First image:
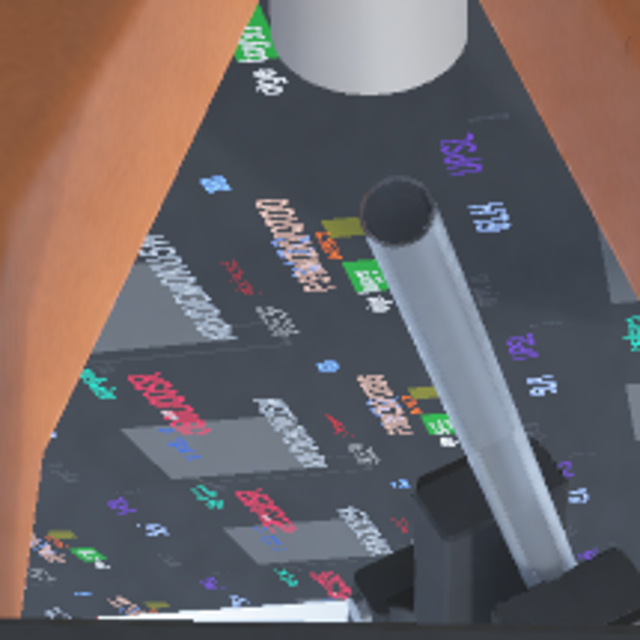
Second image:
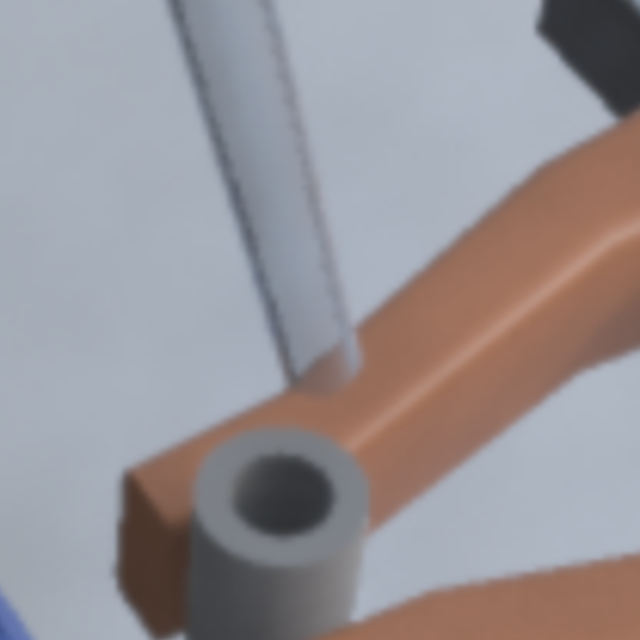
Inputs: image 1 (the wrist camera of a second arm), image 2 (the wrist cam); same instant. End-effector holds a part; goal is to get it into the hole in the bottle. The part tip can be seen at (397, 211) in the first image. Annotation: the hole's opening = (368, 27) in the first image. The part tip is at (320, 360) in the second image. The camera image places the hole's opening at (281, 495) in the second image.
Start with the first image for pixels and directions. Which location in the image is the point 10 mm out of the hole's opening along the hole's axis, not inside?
(371, 118)
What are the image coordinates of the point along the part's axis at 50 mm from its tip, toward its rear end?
(486, 421)
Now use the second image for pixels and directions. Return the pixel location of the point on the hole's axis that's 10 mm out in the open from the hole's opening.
(288, 424)
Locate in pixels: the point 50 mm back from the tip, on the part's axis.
(241, 75)
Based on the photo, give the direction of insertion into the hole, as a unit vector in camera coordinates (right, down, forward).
[0.00, 0.58, 0.81]
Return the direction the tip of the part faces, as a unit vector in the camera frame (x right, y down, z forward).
[0.19, 0.29, 0.94]
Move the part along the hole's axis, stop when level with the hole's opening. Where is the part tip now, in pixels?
(304, 505)
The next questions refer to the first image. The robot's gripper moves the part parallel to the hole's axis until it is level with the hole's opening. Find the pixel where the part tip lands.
(394, 36)
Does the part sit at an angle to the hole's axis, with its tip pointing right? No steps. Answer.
no
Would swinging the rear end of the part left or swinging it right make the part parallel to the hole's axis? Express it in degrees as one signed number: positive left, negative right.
10
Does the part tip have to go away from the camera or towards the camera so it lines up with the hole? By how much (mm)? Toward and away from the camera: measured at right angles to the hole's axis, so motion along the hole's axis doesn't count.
away, 1.1 mm
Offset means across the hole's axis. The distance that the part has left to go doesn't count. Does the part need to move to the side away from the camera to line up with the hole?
Yes
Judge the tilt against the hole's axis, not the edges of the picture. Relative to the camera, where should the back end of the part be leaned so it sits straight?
Toward the camera
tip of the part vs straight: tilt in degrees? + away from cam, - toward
-19°
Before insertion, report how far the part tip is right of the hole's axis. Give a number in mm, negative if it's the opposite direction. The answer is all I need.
2.0
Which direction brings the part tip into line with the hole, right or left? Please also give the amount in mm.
left, 2.0 mm
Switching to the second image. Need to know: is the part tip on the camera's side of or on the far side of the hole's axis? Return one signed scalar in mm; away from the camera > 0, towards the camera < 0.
-1.0
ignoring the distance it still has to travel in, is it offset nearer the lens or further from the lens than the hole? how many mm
nearer the lens, 1.0 mm
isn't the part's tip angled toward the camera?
no
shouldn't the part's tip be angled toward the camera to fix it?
yes
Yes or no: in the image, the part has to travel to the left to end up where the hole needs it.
Yes
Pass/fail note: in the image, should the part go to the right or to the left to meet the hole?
To the left
